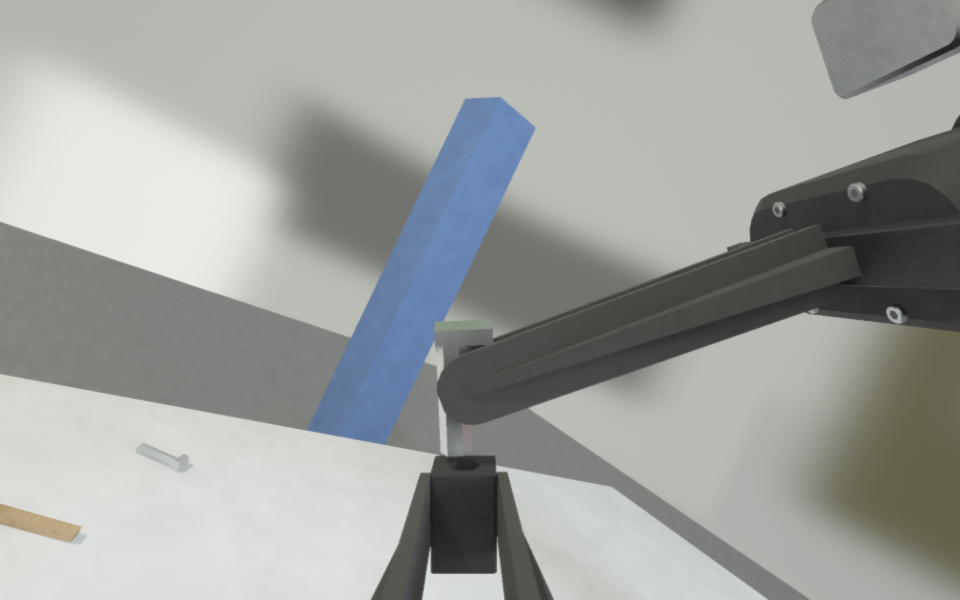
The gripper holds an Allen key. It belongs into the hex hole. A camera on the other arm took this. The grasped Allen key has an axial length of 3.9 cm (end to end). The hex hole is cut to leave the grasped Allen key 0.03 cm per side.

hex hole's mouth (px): (464, 465)
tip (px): (456, 453)
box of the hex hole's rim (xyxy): [448, 460, 480, 470]
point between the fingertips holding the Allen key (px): (442, 395)
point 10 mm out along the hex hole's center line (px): (464, 430)
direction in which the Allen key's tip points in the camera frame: [0.04, 1.00, 0.05]
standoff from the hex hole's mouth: 2.2 mm
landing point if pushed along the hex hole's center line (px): (456, 460)
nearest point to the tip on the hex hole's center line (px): (464, 457)
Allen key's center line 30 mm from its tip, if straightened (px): (455, 351)
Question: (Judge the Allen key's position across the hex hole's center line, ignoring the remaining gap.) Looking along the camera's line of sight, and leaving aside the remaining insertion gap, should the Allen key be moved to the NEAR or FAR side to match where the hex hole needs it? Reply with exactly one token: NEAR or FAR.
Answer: NEAR
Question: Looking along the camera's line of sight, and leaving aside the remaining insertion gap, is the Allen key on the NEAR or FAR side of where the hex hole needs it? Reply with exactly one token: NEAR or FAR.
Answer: FAR
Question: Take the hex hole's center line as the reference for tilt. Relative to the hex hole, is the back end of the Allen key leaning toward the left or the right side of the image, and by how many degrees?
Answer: Toward the left side, 2 degrees
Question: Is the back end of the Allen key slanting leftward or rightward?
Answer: It slants leftward.
